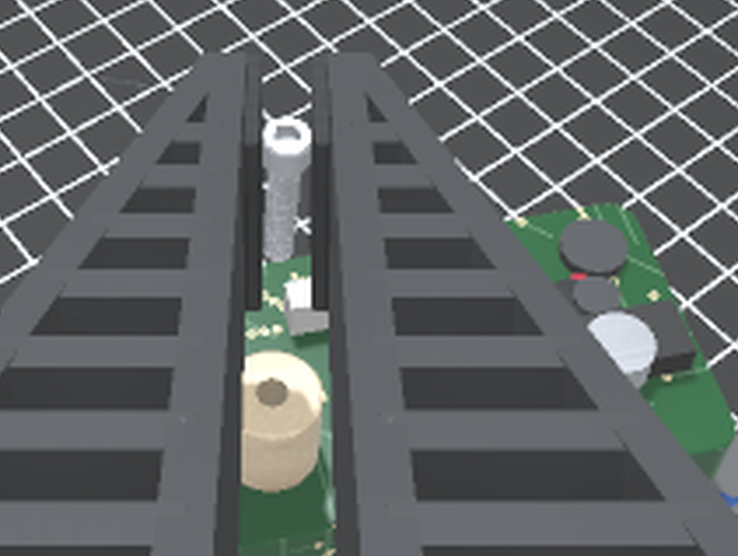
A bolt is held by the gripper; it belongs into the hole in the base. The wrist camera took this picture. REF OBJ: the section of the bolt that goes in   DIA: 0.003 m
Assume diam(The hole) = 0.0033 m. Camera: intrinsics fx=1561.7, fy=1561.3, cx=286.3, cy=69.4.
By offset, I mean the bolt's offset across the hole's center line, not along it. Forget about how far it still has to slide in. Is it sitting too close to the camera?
No
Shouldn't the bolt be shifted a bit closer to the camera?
Yes
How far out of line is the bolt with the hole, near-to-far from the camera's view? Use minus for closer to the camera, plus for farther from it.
+5 mm
